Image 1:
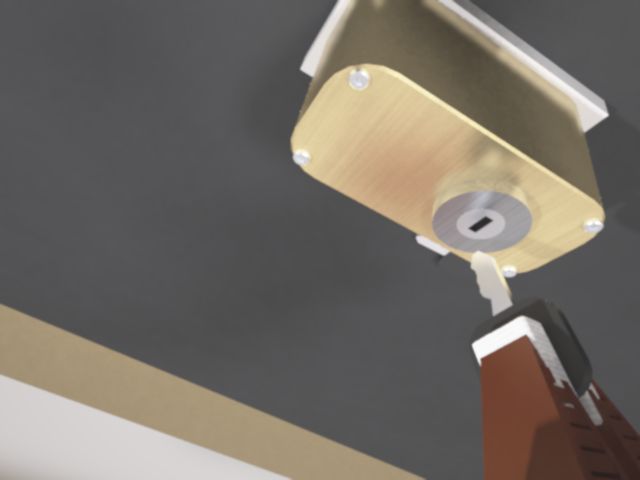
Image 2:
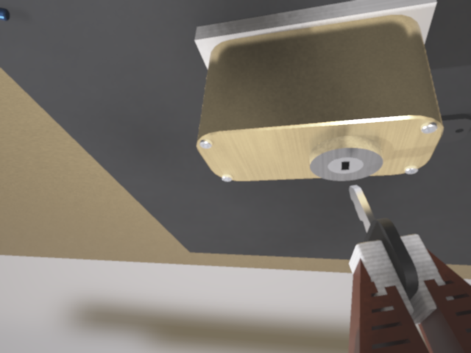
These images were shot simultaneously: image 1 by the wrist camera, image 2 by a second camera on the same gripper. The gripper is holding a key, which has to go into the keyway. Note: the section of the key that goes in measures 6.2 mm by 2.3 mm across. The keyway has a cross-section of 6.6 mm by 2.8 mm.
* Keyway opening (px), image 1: (480, 224)
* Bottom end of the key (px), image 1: (477, 254)
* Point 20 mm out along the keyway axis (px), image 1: (482, 287)
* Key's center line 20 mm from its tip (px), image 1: (507, 320)
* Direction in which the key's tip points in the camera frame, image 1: [-0.13, -0.75, 0.64]
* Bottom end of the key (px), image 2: (352, 187)
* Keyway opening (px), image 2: (345, 165)
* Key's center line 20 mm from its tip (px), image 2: (374, 235)
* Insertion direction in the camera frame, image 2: [0.08, -0.90, 0.44]
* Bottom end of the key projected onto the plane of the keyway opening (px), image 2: (351, 169)
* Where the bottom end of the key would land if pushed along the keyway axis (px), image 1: (477, 234)

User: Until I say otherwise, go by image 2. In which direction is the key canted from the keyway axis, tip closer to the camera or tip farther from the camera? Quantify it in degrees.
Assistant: Farther, 10.1°

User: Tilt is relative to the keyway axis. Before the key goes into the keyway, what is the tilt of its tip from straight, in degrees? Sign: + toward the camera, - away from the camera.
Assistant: -10.1°

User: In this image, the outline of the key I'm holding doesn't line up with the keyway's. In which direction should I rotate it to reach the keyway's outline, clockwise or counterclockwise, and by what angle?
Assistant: Counterclockwise, 10.0°.

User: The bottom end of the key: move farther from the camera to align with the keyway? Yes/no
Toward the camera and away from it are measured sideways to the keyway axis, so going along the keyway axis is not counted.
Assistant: No

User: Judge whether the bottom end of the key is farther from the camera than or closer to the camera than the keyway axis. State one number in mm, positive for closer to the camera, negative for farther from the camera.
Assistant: -3.5

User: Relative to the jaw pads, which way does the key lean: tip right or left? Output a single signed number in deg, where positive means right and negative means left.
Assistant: 0.0

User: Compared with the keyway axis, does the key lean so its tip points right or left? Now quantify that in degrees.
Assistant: Left, 15.9°

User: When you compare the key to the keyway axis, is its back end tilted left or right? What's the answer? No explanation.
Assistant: Right

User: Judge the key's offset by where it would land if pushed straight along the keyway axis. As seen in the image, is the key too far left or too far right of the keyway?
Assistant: Too far right

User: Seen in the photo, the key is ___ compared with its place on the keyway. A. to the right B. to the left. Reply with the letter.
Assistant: A
